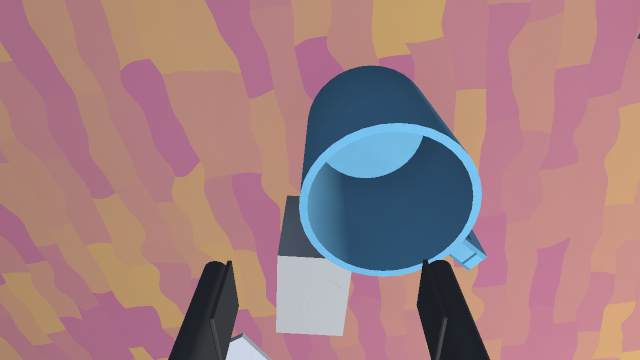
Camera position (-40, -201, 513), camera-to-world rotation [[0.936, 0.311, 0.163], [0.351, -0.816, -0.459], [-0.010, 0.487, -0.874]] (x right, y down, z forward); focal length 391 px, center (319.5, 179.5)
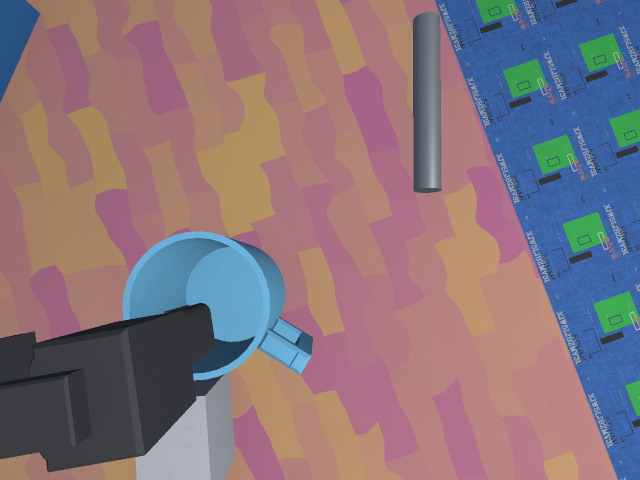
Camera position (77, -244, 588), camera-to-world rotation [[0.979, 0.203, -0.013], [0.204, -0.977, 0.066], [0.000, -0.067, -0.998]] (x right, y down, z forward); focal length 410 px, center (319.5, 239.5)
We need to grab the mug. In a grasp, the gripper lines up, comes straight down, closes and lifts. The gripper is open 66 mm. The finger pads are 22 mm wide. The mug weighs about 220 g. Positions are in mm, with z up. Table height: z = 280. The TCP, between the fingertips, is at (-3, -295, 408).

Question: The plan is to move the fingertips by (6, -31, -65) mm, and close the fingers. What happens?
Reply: A finger hits the mug on the way in.

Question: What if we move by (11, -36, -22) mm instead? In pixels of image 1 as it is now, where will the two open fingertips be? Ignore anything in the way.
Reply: (248, 310) and (393, 309)
